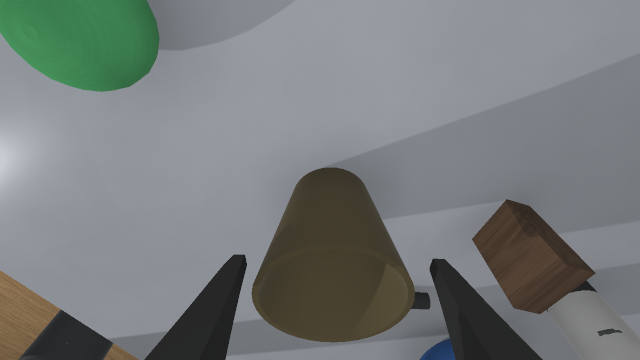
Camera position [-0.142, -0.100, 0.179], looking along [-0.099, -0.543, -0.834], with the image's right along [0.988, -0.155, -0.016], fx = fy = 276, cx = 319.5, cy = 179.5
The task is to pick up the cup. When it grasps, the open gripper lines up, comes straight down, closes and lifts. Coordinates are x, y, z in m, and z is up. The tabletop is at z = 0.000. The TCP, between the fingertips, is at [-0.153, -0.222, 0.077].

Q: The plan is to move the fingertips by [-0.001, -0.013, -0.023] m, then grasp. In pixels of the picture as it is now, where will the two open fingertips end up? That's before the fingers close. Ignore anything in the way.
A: [259, 245] and [417, 248]

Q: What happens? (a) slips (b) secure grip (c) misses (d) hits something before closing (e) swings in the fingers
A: b

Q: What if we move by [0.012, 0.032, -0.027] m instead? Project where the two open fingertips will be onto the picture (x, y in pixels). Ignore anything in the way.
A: [261, 182] and [441, 186]

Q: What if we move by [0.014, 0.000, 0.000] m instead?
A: [270, 257] and [457, 261]

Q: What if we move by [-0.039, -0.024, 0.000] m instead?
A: [196, 291] and [362, 295]

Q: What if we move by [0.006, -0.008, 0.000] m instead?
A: [261, 267] and [441, 271]
